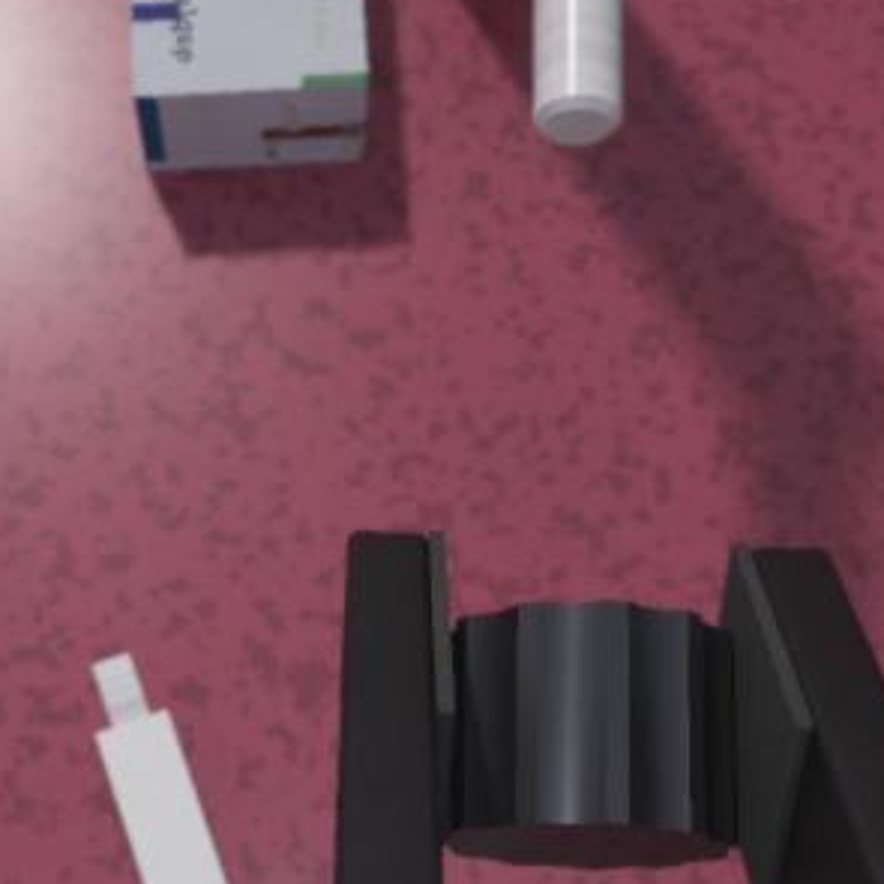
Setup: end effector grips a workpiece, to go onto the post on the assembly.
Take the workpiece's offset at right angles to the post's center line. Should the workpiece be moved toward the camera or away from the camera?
away from the camera
